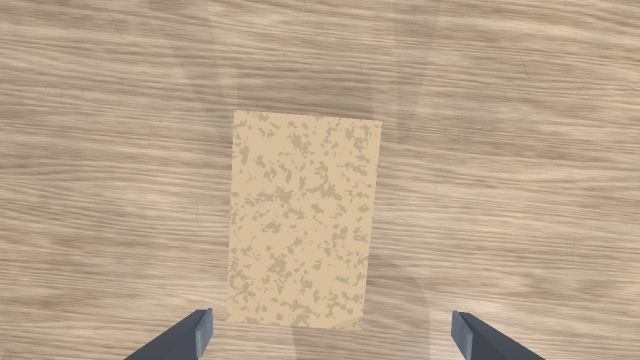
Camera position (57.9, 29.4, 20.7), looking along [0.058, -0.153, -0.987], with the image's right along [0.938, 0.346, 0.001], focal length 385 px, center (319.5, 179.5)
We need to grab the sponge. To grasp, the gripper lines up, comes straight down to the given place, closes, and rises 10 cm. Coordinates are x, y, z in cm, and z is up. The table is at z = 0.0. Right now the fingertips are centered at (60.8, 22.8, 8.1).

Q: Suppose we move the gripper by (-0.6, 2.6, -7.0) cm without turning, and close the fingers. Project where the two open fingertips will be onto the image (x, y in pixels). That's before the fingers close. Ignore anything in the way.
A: (253, 203) and (414, 204)

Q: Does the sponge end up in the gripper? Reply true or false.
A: false

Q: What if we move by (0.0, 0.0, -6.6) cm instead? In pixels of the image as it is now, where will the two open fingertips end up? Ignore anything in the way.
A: (247, 254) and (408, 256)

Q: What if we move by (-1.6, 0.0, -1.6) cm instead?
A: (186, 285) and (400, 287)

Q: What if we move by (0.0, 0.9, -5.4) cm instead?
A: (248, 247) and (421, 249)
